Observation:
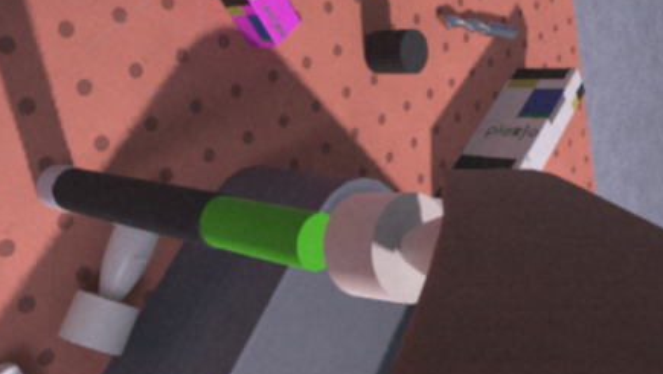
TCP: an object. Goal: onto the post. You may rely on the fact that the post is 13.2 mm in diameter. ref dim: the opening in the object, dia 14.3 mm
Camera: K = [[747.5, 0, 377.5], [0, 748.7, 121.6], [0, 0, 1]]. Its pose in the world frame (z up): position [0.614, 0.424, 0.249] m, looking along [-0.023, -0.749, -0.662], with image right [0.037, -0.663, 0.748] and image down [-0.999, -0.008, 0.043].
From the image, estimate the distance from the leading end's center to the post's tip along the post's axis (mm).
13.2
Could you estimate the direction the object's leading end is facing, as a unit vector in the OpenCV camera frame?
[-0.65, 0.08, 0.75]
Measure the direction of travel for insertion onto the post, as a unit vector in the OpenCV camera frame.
[-0.75, -0.04, 0.66]
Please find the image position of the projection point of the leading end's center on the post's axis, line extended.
(361,251)
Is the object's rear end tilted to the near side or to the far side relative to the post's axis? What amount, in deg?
9 degrees to the near side
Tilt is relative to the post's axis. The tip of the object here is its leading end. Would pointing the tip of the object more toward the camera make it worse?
No
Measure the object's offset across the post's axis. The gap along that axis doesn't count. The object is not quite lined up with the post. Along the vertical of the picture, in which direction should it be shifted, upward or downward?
Downward
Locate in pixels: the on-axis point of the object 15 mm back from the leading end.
(410,247)
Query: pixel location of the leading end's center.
(363,243)
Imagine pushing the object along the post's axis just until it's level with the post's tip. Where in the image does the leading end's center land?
(320,235)
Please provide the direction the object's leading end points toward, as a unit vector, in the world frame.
[-0.12, -0.13, -0.98]
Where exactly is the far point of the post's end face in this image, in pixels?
(338,246)
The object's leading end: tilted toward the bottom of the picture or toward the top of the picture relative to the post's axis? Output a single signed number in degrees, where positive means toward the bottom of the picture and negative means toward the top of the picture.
5
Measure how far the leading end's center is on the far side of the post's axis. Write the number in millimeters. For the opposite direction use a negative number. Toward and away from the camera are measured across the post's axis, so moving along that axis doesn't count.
0.0
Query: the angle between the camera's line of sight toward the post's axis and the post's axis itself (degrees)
45
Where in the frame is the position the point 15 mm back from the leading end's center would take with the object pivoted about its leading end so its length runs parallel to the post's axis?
(417,255)
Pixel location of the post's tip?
(318,242)
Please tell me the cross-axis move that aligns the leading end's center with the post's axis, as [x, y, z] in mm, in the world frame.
[-1.6, 0.4, 0.0]
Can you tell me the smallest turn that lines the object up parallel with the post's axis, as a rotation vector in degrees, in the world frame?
[8, -7, 0]
